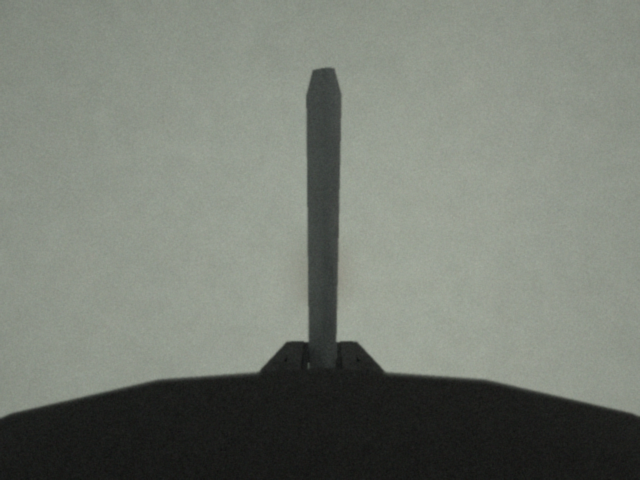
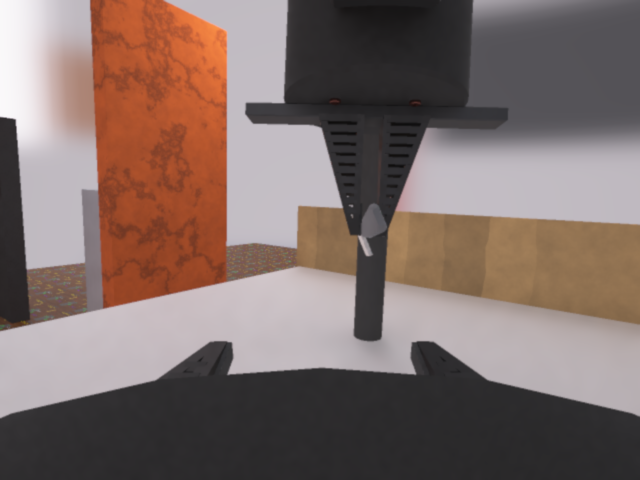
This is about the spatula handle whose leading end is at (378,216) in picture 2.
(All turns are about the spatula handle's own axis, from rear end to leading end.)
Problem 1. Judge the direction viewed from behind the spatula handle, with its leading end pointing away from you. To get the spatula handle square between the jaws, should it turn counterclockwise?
yes

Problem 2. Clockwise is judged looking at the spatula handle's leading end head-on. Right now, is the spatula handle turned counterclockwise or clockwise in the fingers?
counterclockwise

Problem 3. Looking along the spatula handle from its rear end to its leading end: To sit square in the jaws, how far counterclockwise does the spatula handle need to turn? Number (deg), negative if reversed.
25

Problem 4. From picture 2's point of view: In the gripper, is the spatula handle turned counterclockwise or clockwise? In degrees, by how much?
25° counterclockwise
